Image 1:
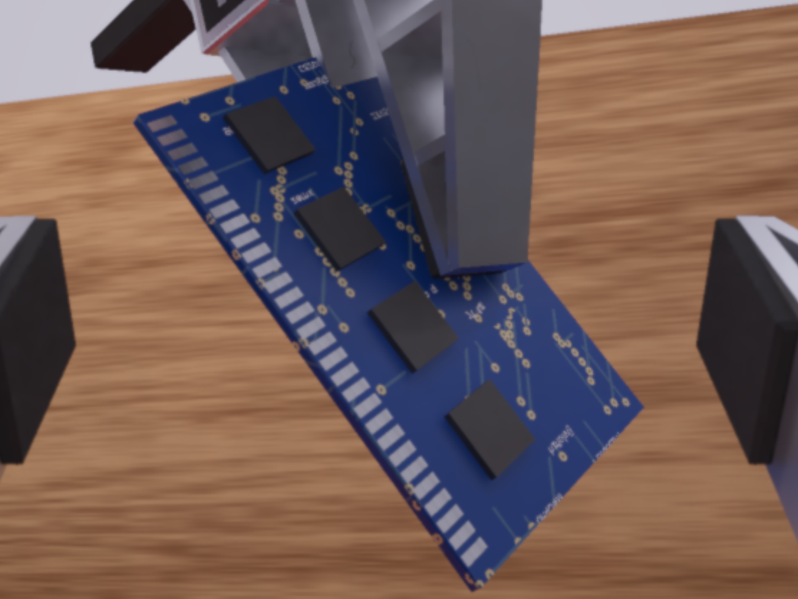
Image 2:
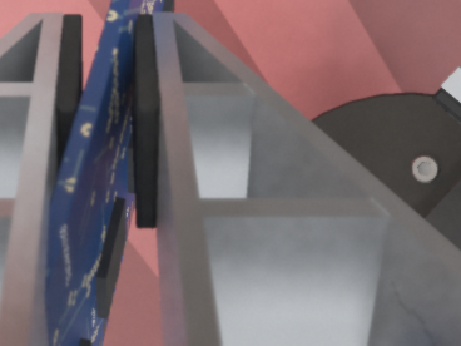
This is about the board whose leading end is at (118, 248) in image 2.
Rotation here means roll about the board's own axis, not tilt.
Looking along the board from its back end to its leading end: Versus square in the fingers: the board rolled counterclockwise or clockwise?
clockwise

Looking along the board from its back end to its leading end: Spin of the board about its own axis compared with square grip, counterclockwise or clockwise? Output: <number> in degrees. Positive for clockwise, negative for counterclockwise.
13

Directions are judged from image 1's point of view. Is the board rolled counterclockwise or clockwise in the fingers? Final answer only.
counterclockwise

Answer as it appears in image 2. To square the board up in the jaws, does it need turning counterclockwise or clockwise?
counterclockwise
